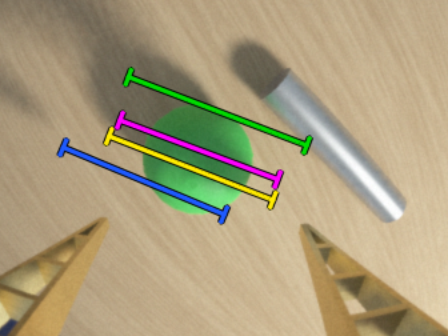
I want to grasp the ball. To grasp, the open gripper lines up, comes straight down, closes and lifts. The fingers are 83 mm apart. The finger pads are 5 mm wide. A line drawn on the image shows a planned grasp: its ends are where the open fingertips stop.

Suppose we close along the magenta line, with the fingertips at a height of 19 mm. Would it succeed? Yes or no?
Yes
